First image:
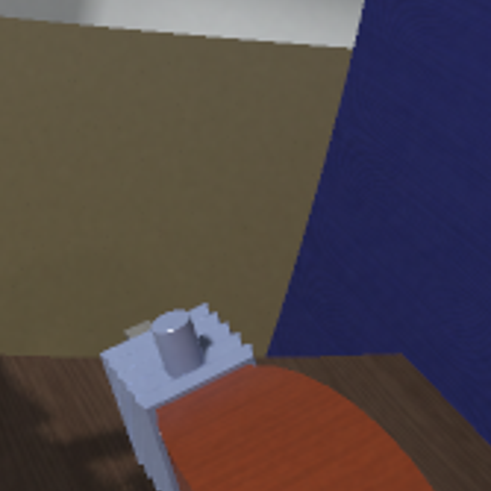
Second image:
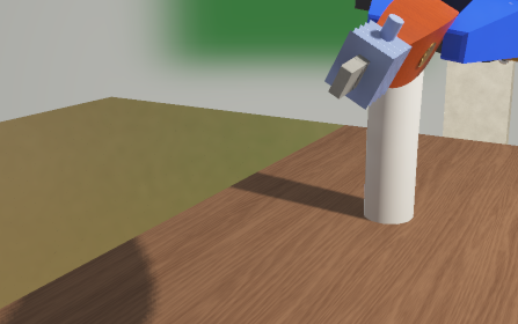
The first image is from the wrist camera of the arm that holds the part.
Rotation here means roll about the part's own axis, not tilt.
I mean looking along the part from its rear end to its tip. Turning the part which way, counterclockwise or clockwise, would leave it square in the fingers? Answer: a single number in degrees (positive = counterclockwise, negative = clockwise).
-22
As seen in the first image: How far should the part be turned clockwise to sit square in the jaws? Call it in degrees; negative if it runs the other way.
+22
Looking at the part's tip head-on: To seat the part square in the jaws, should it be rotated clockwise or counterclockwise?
Counterclockwise
